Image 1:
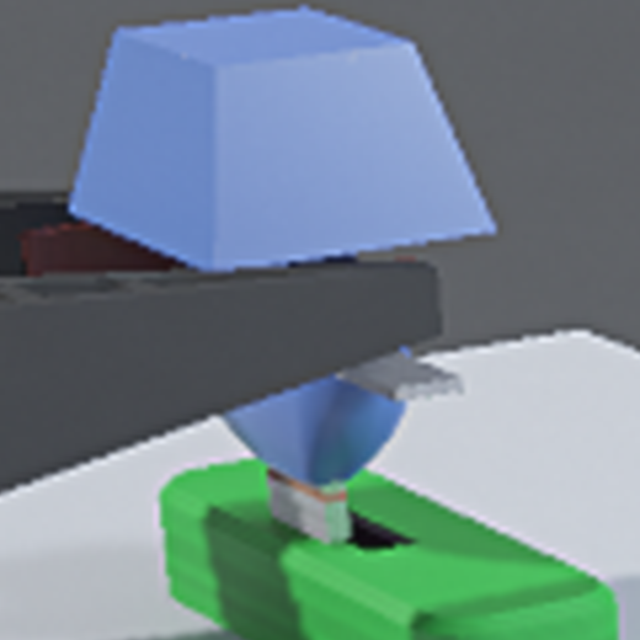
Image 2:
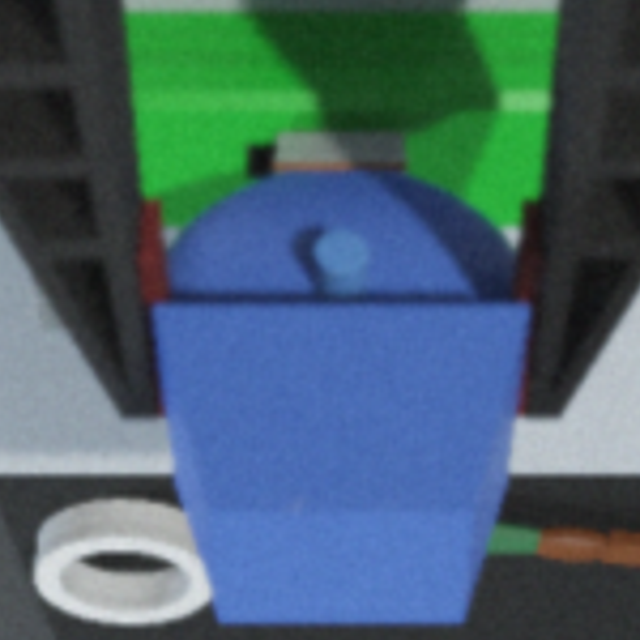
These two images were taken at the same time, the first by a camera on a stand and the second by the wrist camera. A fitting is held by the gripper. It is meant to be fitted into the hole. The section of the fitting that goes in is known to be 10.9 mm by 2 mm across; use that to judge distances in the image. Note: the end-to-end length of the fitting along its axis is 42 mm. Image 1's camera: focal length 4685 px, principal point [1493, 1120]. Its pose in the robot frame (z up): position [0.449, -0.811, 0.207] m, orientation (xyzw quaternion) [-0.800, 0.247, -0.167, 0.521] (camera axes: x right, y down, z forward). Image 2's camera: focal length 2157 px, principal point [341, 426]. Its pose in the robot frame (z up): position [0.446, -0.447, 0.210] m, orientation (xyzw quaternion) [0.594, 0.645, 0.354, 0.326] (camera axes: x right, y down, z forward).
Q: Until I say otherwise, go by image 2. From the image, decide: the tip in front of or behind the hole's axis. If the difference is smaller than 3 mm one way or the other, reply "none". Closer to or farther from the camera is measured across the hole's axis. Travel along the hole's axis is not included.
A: In front

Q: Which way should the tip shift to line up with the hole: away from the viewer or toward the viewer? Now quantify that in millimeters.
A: Away, 4 mm

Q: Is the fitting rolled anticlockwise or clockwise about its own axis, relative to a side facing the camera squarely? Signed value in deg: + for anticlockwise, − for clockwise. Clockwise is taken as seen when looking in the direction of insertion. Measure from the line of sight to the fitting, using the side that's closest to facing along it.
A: 0.0

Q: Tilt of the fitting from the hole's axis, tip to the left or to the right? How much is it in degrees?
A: 0.0°

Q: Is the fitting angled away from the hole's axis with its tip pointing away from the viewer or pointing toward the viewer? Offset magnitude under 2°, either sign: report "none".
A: none

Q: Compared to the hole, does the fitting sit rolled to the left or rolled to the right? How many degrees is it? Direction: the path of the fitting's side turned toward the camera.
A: 0.0°

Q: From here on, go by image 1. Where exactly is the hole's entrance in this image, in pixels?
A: [357, 529]

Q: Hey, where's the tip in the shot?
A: [310, 527]

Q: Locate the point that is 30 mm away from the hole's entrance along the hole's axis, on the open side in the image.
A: [325, 181]

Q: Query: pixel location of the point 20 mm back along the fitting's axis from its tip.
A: [288, 296]

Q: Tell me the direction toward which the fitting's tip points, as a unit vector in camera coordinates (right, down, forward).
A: [-0.01, 0.92, 0.40]

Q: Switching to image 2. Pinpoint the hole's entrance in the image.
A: [324, 160]

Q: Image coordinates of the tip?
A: [341, 138]

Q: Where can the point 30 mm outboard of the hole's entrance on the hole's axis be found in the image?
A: [323, 456]

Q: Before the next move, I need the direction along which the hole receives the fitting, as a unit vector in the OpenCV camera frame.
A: [0.00, -0.84, 0.54]

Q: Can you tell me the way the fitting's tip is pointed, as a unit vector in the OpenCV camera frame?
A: [0.00, -0.84, 0.54]

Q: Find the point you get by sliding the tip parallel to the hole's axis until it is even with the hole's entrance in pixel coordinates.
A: [341, 133]

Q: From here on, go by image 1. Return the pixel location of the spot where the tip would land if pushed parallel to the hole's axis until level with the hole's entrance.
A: [310, 533]
